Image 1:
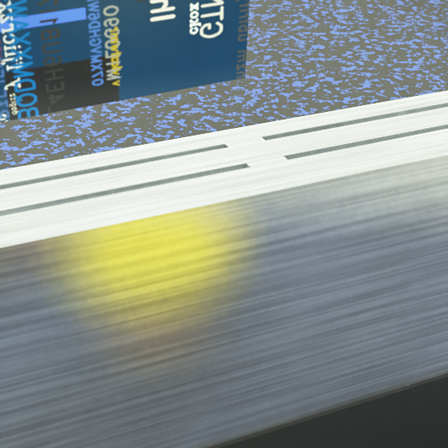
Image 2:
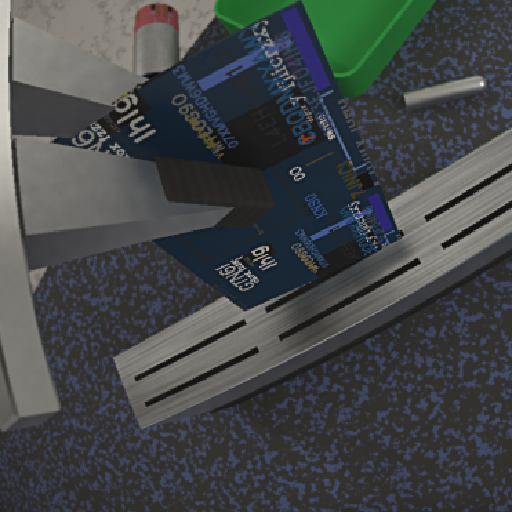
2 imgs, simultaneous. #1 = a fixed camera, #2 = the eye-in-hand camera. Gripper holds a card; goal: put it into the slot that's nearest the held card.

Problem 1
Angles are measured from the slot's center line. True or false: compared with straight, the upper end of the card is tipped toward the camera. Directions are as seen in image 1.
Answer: True
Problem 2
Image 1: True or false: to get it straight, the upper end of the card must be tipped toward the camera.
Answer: False
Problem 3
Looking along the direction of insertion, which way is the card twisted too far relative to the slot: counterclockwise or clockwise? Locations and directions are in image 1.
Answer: clockwise
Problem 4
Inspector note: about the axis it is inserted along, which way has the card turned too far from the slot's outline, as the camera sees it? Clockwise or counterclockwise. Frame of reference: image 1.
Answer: clockwise
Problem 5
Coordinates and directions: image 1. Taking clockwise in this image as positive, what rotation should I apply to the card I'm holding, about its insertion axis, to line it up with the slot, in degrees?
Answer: -3°
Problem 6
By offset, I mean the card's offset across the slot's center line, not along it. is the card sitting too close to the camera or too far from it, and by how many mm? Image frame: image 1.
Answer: too far from the camera, 2.9 mm
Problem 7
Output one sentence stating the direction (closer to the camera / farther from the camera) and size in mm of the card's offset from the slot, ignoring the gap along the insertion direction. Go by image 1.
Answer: The card is 2.9 mm farther from the camera.
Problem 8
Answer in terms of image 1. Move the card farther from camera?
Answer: No
